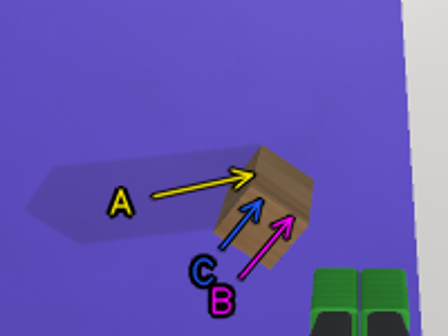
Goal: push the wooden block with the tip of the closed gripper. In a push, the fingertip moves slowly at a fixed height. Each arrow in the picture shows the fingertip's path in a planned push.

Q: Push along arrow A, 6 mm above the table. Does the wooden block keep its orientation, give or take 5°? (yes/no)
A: no

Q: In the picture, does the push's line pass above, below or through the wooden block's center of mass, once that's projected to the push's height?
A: Above it

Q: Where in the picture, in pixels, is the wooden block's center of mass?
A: [266, 204]

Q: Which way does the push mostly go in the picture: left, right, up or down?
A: right

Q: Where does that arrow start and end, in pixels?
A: From [153, 196] to [251, 175]
